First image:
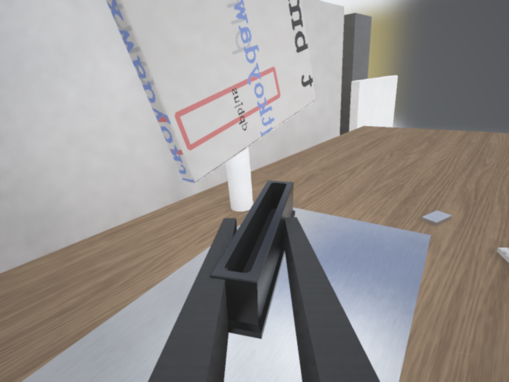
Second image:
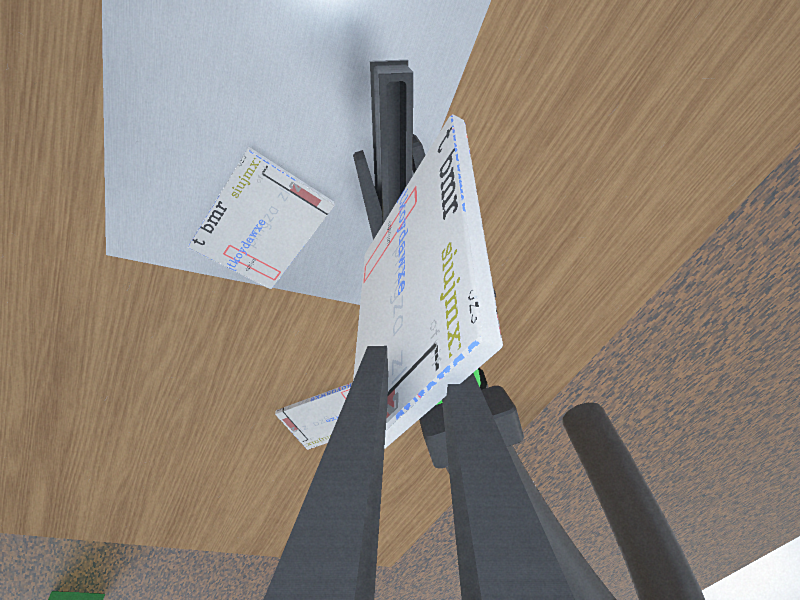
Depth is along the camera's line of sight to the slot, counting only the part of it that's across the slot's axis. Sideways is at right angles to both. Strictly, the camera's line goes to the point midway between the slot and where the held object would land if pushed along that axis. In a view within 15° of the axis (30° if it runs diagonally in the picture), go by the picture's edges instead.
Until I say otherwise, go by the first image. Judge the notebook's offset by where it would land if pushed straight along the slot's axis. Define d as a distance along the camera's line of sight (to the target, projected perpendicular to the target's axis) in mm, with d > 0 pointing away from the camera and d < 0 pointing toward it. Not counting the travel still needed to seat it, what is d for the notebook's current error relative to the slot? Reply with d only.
3.0
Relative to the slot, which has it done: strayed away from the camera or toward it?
away
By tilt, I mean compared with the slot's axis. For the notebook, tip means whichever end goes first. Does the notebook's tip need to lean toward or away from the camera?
It needs to lean toward the camera.
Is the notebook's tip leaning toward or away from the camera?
It's leaning away from the camera.
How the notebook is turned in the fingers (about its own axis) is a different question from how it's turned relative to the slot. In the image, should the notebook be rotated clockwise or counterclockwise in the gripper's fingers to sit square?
counterclockwise
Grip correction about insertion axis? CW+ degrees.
-29°
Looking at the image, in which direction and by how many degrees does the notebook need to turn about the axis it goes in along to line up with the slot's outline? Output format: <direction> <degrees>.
counterclockwise 26
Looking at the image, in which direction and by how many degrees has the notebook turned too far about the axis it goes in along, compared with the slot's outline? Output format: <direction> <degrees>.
clockwise 26
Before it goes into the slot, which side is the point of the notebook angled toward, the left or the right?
It's angled toward the right.
